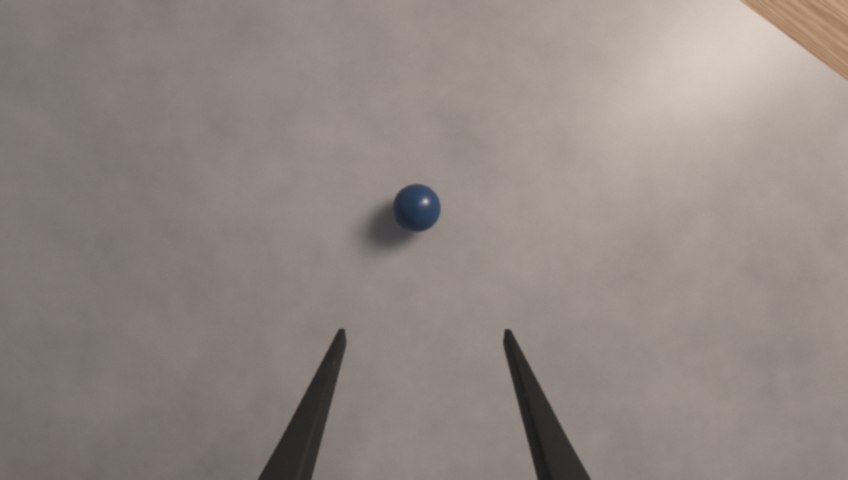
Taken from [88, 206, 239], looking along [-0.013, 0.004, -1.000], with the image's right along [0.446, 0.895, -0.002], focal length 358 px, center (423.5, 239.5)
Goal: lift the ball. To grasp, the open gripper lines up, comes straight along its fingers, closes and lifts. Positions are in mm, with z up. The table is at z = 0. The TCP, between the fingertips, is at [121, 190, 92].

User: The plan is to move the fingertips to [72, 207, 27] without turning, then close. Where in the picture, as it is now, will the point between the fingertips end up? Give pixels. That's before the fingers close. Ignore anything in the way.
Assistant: [414, 220]

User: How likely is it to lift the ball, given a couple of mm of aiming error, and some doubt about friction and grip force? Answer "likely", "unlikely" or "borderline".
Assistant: unlikely
